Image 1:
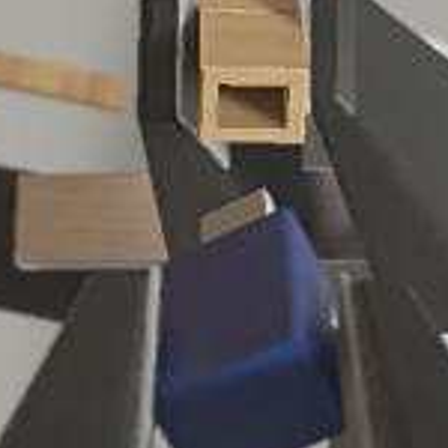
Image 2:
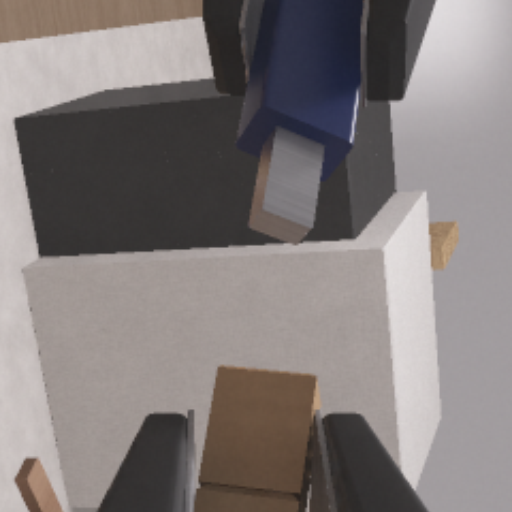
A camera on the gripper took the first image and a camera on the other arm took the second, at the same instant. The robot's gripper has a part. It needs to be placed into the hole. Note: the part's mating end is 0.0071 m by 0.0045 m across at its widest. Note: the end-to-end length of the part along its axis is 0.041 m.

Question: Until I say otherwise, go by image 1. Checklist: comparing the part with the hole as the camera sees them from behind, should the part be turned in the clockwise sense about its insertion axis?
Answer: Yes

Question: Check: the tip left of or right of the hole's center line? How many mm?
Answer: Left, 1.8 mm

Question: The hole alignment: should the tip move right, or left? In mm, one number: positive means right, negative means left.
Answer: +1.8

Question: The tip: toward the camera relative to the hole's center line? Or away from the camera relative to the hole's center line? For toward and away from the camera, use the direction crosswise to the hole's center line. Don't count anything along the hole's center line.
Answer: Away

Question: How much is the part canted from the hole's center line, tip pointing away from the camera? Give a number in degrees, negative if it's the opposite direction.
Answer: +9

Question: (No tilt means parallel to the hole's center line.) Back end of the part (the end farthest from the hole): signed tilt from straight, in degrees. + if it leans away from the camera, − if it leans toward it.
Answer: -9°

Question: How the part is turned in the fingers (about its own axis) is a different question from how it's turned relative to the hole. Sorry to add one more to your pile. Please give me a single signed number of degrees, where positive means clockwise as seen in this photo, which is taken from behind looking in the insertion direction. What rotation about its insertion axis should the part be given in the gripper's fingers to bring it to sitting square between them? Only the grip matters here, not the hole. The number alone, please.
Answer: 29

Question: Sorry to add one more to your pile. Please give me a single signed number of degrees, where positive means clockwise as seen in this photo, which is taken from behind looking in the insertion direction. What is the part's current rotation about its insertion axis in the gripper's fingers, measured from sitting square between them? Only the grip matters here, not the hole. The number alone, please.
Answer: -29
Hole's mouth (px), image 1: (252, 106)
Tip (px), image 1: (243, 219)
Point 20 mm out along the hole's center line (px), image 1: (259, 198)
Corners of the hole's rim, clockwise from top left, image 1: (217, 84), (290, 85), (287, 129), (216, 127)
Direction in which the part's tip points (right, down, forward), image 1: [0.05, -0.41, 0.91]
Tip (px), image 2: (280, 228)
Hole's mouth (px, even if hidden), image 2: (271, 382)
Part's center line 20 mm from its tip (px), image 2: (299, 111)
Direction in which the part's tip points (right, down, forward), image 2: [-0.16, 0.87, -0.47]
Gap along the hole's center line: 20.0 mm
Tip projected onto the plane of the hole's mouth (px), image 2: (256, 373)
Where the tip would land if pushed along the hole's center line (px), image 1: (238, 126)

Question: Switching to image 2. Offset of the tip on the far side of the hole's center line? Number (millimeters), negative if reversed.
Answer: -2.3

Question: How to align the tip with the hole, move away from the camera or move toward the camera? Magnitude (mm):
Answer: Away, 2.3 mm
